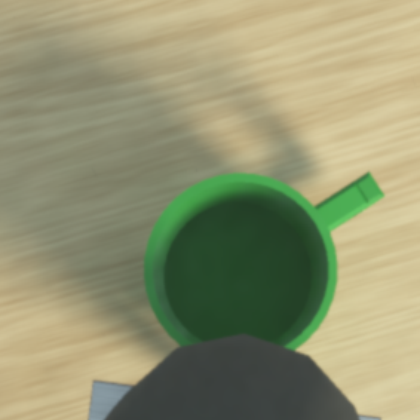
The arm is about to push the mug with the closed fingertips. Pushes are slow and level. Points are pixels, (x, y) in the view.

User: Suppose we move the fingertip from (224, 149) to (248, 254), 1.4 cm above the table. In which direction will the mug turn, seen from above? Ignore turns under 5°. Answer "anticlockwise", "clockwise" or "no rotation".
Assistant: no rotation
